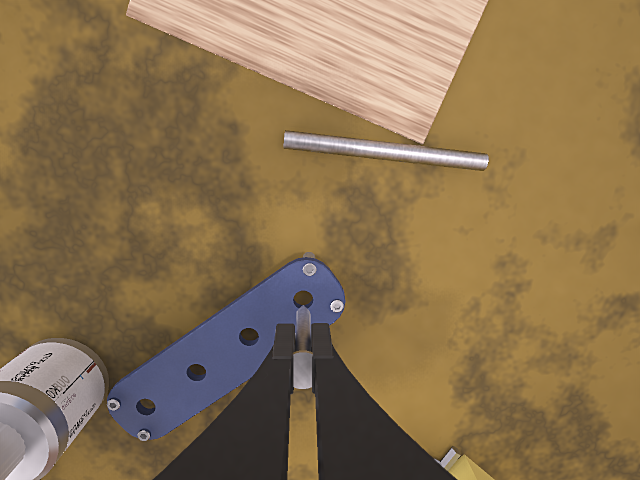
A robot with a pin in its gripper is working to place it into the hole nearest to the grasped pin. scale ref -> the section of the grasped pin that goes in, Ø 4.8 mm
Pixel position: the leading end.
[303, 305]
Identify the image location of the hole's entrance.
[303, 299]
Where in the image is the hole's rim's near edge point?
[303, 290]
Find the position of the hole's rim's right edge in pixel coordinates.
[313, 299]
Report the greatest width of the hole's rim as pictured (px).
20
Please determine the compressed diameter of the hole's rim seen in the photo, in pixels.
19
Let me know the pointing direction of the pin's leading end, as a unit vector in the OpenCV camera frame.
[-0.04, -0.24, 0.97]
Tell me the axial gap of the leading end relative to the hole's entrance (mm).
7.8
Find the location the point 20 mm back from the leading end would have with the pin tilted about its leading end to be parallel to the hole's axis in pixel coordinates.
[303, 331]
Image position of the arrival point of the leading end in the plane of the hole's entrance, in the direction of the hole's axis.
[303, 297]
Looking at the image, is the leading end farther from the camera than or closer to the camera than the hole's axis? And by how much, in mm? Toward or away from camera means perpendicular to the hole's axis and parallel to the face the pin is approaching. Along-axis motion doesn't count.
1.0 mm closer
